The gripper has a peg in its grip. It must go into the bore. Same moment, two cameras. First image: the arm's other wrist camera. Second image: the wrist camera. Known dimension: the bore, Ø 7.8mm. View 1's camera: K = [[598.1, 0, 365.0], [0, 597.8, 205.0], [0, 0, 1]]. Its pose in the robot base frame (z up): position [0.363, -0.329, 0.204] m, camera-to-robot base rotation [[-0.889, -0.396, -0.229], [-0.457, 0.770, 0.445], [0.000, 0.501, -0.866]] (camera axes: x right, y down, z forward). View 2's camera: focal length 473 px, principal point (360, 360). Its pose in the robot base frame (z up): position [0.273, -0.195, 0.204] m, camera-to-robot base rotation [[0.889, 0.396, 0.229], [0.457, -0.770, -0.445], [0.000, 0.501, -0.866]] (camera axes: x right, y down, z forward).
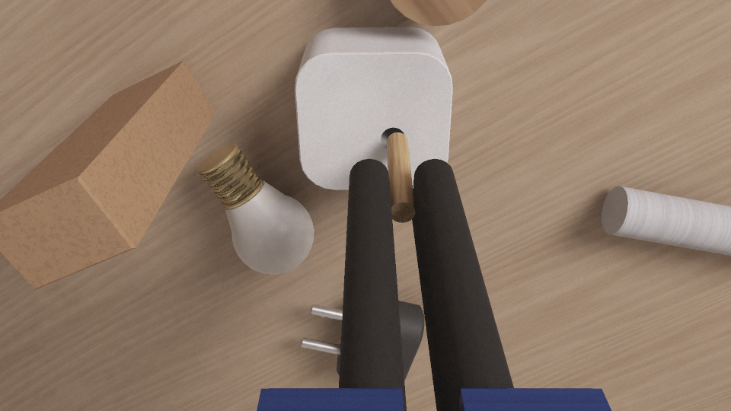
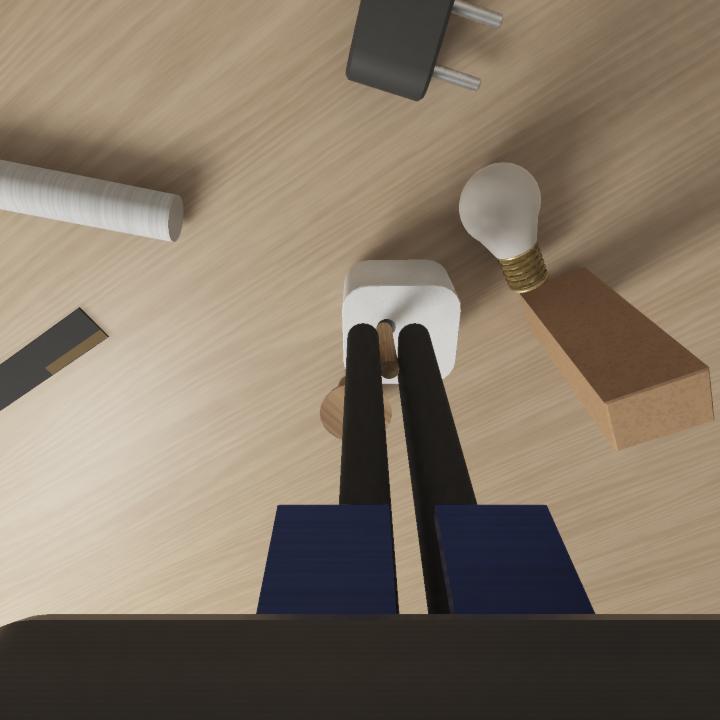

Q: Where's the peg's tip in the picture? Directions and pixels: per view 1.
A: (397, 141)
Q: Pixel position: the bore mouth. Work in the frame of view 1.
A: (393, 139)
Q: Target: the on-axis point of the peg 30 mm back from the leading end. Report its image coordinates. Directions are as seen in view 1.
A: (401, 196)
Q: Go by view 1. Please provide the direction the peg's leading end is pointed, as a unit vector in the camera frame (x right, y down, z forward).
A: [0.01, -0.58, 0.81]
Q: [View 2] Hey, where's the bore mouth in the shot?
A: (386, 327)
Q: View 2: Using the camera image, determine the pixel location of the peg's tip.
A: (383, 330)
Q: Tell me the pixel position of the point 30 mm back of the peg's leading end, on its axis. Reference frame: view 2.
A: (388, 361)
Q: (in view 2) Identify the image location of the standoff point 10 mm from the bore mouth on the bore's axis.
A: (387, 338)
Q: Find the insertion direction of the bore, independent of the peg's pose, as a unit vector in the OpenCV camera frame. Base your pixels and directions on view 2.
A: [0.00, -0.50, 0.87]
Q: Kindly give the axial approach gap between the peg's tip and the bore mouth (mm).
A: 2.2 mm
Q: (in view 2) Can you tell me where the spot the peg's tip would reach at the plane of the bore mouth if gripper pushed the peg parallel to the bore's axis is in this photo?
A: (383, 327)
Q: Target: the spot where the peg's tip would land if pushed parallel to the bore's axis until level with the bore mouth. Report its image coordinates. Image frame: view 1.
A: (396, 138)
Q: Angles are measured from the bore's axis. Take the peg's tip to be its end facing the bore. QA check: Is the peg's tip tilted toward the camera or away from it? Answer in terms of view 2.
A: The tip is tilted 5.5° away from the camera.
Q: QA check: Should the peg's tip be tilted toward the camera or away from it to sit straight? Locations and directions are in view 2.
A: The tip should be tilted 5.5° toward the camera.
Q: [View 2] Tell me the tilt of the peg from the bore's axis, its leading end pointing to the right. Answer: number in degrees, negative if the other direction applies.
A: -1.0
